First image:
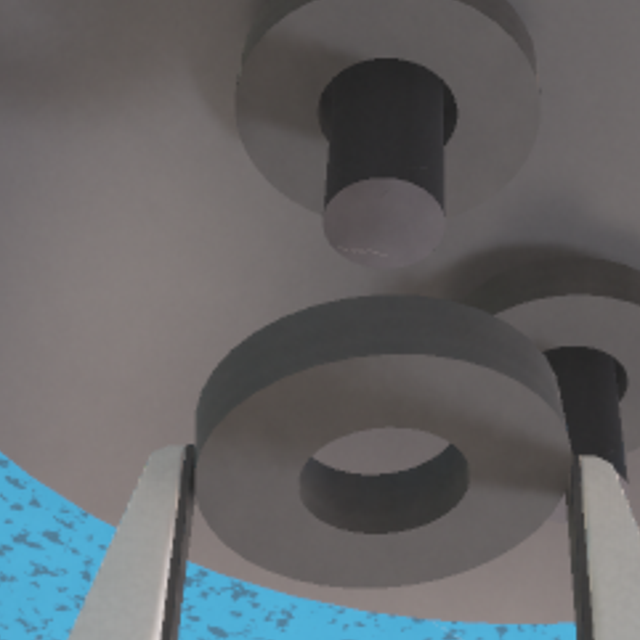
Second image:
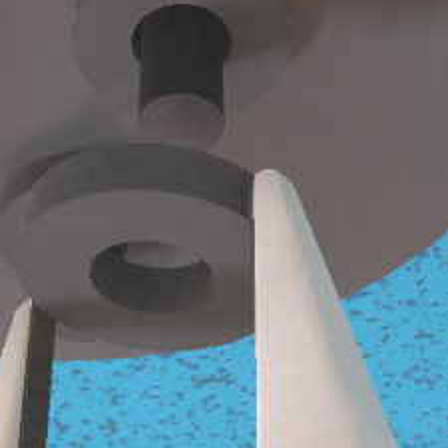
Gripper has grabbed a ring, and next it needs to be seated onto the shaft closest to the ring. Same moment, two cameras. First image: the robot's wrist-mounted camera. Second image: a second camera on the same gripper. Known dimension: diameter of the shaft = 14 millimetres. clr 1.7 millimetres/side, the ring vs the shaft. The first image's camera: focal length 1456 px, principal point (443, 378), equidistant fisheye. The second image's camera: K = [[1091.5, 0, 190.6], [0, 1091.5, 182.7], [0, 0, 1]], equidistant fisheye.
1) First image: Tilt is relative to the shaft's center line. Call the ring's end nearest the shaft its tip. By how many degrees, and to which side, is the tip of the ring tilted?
5° to the left
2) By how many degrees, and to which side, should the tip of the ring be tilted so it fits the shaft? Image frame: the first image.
5° to the right
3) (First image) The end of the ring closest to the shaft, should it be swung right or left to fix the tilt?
It should be swung right.
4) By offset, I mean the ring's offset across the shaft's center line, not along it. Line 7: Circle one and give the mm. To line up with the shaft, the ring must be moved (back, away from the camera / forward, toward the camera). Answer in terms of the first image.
Forward, toward the camera, 5 mm
